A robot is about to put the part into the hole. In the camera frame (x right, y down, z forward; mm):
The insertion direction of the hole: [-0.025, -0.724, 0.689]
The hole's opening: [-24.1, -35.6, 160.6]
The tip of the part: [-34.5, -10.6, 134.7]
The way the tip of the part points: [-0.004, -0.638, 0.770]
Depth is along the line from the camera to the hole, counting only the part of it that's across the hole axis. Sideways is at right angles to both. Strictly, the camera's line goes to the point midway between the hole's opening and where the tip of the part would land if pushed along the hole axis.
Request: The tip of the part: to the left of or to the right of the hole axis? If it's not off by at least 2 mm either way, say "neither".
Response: Left
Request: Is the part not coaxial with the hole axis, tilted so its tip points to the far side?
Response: Yes
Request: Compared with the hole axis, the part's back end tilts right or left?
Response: Left
